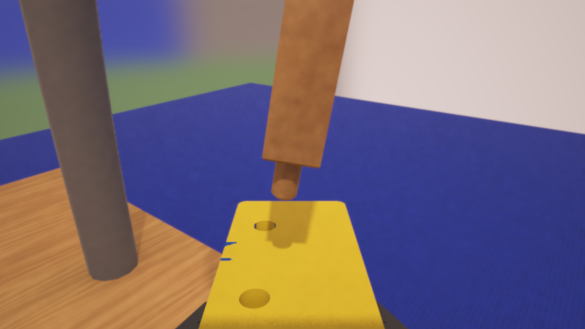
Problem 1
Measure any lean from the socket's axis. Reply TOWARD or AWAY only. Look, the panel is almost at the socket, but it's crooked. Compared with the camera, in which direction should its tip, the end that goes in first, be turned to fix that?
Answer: TOWARD
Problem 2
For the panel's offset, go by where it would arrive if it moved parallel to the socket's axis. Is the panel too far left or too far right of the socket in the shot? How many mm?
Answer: Right, 5.2 mm
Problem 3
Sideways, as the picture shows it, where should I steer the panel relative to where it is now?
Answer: Further left
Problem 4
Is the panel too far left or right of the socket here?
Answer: right
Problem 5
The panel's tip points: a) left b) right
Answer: a
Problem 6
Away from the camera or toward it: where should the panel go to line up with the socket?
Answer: Toward it
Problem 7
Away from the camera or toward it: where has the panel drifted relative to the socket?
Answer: Away from it
